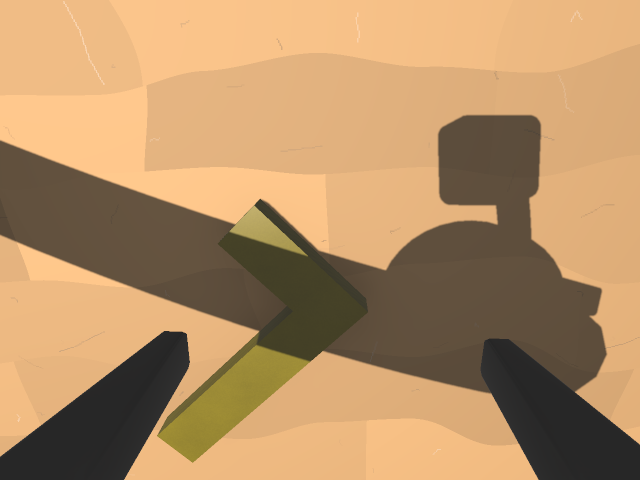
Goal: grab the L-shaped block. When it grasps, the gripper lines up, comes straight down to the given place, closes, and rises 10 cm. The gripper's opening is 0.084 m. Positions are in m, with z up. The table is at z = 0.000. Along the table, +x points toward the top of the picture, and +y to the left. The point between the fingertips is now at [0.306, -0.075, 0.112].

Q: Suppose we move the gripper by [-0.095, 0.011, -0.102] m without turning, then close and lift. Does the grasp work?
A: No.

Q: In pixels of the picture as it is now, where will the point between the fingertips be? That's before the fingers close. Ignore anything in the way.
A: [315, 394]

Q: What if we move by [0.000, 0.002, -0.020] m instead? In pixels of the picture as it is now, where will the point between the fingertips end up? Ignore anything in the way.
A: [327, 318]

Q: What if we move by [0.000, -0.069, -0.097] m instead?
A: [470, 247]

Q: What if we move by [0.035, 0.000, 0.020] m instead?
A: [334, 262]

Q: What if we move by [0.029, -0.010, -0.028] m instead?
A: [365, 226]

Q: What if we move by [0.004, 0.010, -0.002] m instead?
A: [298, 334]

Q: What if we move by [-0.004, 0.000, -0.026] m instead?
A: [333, 319]

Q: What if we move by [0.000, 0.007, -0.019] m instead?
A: [313, 319]
